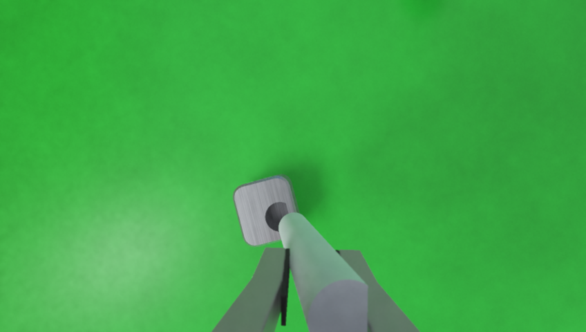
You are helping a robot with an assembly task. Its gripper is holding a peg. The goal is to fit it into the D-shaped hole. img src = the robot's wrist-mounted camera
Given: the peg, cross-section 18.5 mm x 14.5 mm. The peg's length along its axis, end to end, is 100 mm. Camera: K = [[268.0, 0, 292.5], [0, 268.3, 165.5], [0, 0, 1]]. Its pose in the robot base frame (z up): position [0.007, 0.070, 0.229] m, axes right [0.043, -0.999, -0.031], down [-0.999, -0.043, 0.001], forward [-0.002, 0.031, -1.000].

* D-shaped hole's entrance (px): (279, 216)
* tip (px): (293, 227)
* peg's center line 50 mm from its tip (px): (308, 253)
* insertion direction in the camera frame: [0.03, 0.00, 1.00]
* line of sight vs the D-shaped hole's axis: 12°
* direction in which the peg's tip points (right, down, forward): [-0.12, 0.01, 0.99]
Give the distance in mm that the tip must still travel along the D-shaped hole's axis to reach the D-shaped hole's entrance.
Hard to tell from nearly end-on: roughly 12 to 32 mm. A look from the side would help.
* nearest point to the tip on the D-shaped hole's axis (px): (276, 225)
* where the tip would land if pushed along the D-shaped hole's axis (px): (294, 218)
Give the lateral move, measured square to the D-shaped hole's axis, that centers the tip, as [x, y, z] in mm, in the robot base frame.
[0.9, 10.7, 0.0]
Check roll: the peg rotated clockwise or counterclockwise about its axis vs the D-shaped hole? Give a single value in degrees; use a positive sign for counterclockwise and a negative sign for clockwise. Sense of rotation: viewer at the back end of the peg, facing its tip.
-16
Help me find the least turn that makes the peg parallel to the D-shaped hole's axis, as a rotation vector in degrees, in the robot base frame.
[-9, -1, 0]
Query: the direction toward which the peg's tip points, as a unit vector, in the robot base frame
[-0.02, 0.15, -0.99]
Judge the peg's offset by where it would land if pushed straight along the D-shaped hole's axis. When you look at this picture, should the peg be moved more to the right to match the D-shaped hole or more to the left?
left
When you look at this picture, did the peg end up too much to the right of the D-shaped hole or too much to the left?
right
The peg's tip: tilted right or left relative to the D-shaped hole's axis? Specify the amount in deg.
left, 9°
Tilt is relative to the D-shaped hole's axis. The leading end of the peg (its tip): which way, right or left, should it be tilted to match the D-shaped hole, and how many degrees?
Right, 9°
